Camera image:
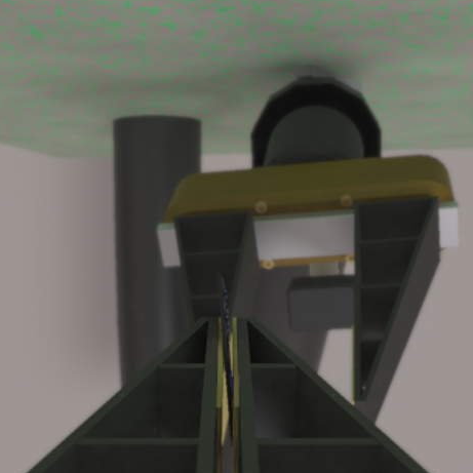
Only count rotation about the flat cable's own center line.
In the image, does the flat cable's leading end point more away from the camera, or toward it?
away

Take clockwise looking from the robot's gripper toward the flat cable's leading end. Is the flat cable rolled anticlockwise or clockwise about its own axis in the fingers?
anticlockwise

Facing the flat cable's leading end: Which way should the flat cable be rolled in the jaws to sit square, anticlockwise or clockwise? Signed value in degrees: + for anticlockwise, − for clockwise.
4.5

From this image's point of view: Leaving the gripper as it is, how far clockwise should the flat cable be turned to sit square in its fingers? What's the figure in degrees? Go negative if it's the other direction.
4.5
